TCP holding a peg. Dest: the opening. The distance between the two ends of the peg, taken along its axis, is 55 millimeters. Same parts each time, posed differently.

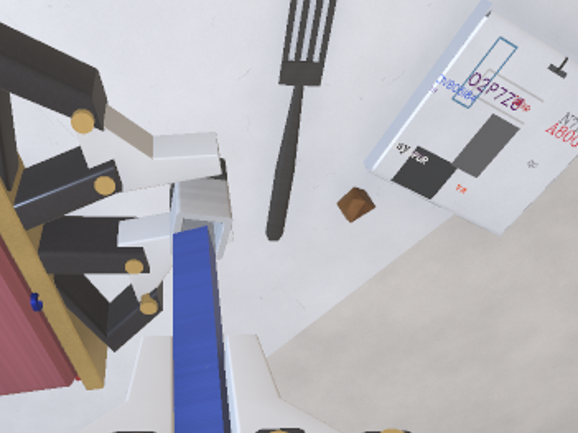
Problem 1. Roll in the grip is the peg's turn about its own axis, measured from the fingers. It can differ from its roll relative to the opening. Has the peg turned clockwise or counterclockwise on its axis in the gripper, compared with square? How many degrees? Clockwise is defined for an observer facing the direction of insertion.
counterclockwise, 15°
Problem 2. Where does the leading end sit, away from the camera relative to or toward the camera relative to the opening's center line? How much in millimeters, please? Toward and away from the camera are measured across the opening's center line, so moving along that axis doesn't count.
away, 0.2 mm
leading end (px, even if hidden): (194, 242)
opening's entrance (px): (200, 237)
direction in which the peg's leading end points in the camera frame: [0.00, -0.67, 0.75]

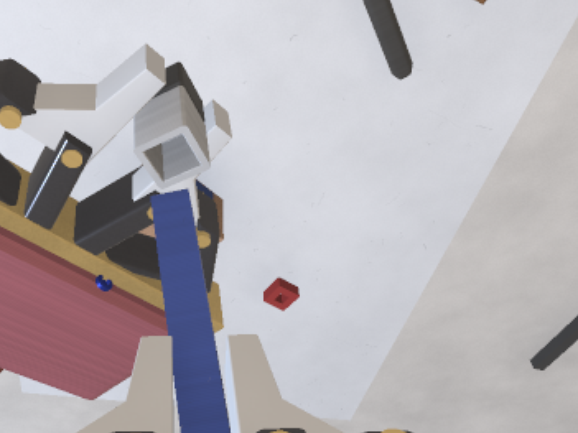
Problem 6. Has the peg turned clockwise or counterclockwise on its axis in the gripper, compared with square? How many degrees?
counterclockwise, 9°
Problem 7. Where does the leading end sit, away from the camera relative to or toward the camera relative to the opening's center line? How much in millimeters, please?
away, 5.0 mm
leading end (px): (172, 203)
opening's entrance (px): (172, 159)
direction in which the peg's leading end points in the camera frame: [-0.12, -0.86, 0.49]

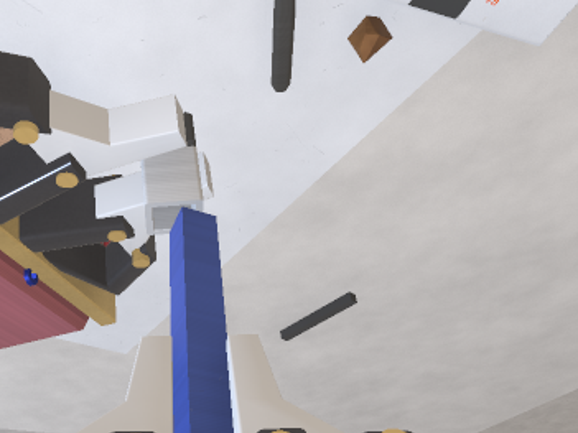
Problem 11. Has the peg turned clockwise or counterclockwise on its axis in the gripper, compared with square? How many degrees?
clockwise, 21°
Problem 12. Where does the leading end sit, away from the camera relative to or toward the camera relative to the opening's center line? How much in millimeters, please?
away, 0.4 mm
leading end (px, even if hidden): (192, 223)
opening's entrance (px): (174, 218)
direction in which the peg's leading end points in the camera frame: [-0.02, -0.77, 0.64]

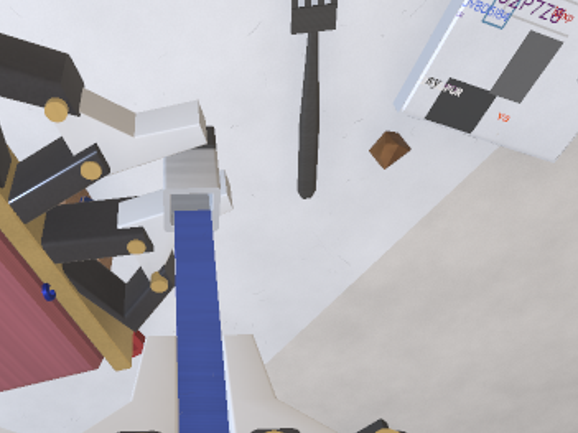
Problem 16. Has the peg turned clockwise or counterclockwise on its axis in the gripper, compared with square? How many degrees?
0°
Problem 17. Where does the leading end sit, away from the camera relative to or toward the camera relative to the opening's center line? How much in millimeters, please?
0.0 mm
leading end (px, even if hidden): (192, 223)
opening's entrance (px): (191, 210)
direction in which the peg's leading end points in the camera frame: [-0.02, -0.77, 0.64]

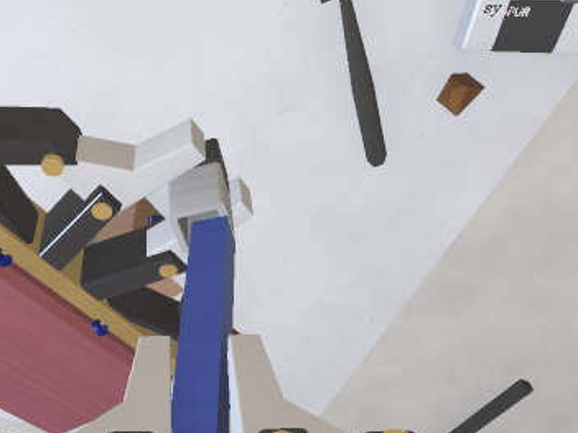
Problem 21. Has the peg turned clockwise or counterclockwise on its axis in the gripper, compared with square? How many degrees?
counterclockwise, 16°
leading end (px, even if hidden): (214, 231)
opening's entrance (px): (202, 229)
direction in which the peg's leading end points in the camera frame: [0.09, -0.73, 0.68]
